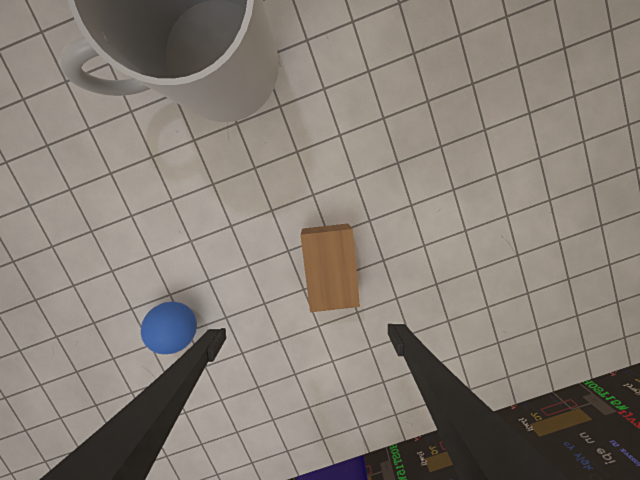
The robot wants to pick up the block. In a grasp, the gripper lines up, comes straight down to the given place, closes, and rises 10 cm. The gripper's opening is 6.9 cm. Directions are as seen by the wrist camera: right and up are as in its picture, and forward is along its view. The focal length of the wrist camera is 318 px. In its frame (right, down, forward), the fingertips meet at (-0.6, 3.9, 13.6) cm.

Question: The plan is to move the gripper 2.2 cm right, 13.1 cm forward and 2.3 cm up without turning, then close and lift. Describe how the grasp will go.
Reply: It's held firmly, and lifts cleanly.

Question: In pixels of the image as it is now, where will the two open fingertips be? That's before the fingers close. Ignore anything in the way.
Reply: (298, 259) and (381, 257)

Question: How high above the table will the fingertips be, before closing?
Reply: 1.4 cm

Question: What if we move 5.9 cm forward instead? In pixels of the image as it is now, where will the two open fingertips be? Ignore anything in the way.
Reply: (254, 305) and (367, 302)

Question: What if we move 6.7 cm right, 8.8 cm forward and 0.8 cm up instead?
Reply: (357, 285) and (455, 282)

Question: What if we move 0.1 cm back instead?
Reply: (225, 333) and (387, 329)

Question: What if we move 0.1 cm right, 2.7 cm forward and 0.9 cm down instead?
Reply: (243, 335) and (378, 331)

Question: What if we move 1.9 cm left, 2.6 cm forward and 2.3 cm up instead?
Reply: (204, 272) and (340, 269)

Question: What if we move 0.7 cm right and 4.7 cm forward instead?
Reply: (263, 309) and (382, 305)

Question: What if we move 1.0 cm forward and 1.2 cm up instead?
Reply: (232, 300) and (382, 296)

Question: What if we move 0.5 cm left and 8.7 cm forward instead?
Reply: (255, 296) and (353, 294)
